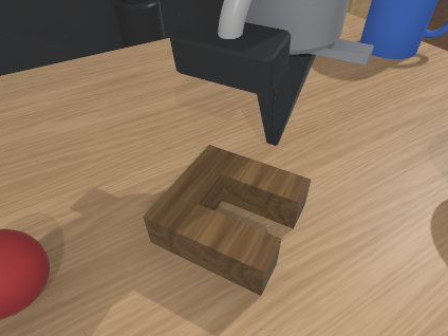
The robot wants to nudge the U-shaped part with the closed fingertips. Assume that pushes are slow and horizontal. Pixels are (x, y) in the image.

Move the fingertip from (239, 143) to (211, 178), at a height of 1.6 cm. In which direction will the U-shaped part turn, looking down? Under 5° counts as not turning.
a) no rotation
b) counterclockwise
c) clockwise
b

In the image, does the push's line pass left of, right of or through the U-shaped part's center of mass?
Left of it

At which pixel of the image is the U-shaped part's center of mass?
(225, 208)

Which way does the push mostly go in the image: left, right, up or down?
down
